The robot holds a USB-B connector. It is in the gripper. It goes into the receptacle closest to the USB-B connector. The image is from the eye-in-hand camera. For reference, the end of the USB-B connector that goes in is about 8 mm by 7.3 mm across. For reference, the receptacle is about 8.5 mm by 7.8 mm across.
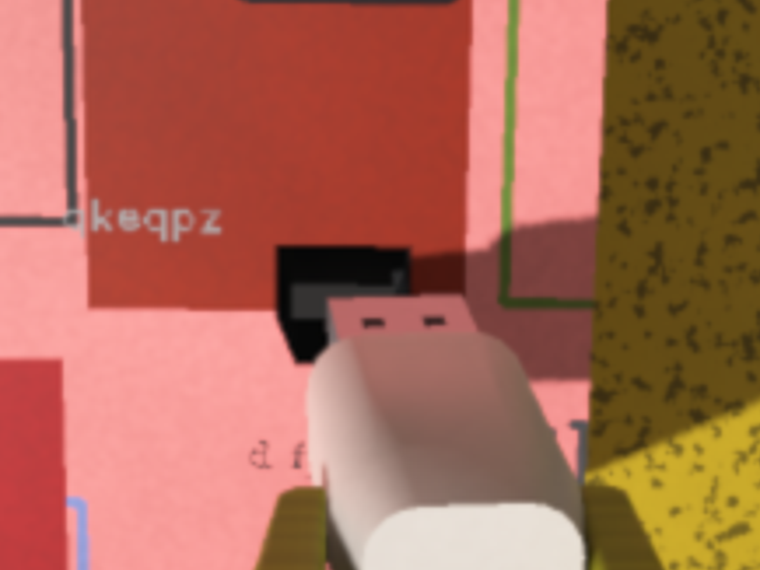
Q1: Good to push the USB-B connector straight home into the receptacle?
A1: Not yet. Tilt the USB-B connector's back end 4.0° to the left, pivoting on its tip. Shift the USB-B connector 3.0 mm to the left and 1.2 mm toward the viewer. Then guide it straight in.
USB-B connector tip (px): (394, 354)
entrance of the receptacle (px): (343, 306)
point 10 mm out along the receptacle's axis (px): (344, 352)
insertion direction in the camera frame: [-0.03, -0.33, 0.94]
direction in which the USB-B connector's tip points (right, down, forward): [-0.10, -0.32, 0.94]
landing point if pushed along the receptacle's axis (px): (391, 322)
